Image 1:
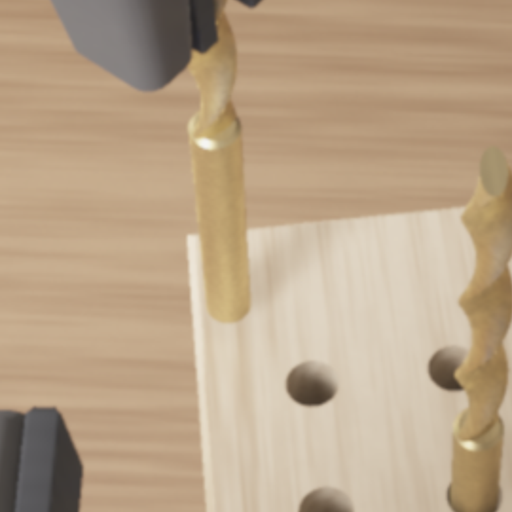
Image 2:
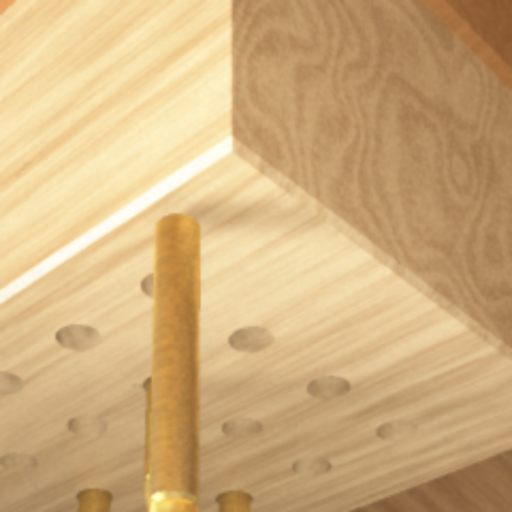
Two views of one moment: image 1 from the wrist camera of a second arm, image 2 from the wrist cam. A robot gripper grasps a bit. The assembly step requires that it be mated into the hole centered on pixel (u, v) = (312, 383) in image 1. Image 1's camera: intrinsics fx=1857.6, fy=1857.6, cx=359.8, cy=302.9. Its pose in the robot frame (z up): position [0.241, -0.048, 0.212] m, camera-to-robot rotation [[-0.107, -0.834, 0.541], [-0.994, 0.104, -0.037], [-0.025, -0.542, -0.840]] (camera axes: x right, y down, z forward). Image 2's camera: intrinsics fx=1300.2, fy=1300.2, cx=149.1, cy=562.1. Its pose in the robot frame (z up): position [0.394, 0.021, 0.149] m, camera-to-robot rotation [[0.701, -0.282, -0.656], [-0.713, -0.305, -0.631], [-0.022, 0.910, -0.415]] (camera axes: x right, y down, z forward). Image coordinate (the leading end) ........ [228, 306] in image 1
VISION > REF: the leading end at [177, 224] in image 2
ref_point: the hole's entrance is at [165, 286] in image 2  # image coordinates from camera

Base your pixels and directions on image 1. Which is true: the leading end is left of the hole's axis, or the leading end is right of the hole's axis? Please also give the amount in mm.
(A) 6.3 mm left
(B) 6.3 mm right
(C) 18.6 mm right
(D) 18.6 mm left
A
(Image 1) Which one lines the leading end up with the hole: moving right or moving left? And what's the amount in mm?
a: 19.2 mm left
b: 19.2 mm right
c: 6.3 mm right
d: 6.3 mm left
c
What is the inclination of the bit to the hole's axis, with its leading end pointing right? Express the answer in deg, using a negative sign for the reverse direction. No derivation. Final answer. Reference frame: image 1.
-2.4
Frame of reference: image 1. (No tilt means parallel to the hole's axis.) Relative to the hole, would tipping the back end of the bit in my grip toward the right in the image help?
No
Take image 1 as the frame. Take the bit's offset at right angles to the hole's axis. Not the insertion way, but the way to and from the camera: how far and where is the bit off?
8.2 mm too far from the camera
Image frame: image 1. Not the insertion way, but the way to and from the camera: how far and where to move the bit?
8.2 mm closer to the camera
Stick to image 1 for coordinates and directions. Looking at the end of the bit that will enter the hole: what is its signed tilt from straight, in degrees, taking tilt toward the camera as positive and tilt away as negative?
-2.2°
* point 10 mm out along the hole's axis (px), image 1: [306, 321]
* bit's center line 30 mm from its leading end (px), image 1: [212, 97]
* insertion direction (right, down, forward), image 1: [0.03, 0.54, 0.84]
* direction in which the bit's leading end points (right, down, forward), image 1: [-0.02, 0.51, 0.86]
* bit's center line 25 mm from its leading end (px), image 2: [174, 487]
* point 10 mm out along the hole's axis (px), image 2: [163, 376]
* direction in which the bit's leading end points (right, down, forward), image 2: [0.02, -0.93, 0.36]
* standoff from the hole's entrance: 1.1 mm
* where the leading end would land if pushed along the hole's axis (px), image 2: [177, 214]
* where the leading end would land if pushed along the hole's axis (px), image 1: [229, 313]
